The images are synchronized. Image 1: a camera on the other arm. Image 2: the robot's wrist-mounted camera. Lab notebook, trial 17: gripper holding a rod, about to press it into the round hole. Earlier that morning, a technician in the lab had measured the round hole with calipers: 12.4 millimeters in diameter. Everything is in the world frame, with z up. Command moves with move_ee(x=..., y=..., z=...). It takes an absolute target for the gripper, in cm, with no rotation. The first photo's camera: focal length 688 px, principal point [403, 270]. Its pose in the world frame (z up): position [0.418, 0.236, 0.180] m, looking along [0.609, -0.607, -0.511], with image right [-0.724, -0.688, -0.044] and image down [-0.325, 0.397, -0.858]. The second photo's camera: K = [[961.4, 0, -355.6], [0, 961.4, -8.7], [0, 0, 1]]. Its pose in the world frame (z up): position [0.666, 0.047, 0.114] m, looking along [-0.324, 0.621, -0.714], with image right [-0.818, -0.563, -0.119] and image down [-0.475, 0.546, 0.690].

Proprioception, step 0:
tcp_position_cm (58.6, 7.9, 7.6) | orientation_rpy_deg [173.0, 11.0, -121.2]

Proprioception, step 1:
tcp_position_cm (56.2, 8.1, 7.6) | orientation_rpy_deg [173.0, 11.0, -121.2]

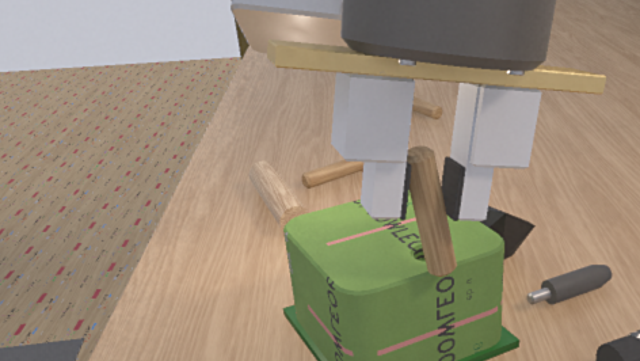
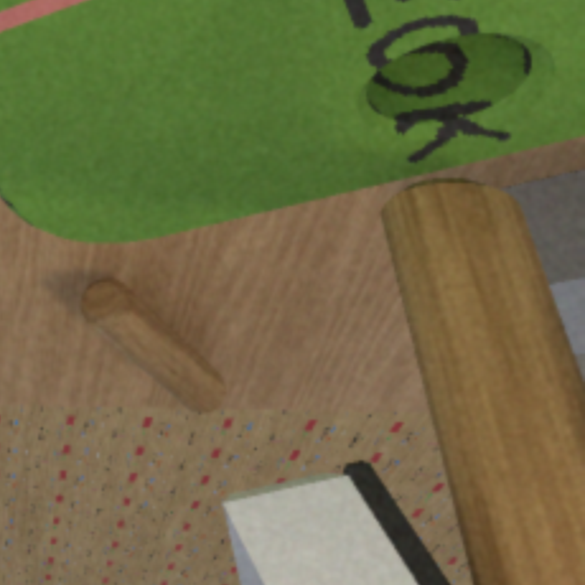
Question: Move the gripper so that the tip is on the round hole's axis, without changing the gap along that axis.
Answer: move_ee(x=57.6, y=7.3, z=7.6)

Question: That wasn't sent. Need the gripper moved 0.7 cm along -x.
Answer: move_ee(x=55.5, y=8.1, z=7.6)

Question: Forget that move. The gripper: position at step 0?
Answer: (58.6, 7.9, 7.6)
